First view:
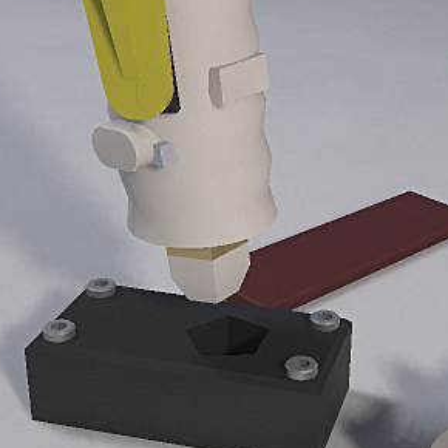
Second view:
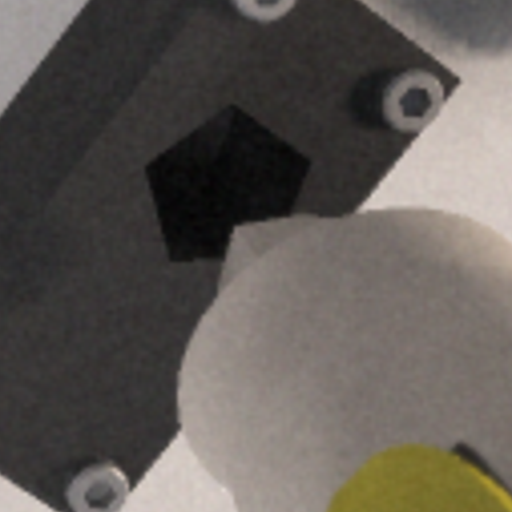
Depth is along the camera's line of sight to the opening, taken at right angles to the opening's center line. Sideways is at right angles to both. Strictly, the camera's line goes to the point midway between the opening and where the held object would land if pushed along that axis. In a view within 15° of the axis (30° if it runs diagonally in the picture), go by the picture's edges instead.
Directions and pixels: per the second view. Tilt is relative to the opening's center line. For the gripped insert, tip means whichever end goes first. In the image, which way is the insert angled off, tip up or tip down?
Tip up
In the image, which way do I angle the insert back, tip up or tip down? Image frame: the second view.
Tip down
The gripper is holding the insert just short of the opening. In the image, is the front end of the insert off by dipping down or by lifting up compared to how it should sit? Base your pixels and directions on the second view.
up
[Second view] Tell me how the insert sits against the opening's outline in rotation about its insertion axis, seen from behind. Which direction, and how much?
Clockwise, 26 degrees
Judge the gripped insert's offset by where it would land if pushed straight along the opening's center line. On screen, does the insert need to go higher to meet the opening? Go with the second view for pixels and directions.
Yes
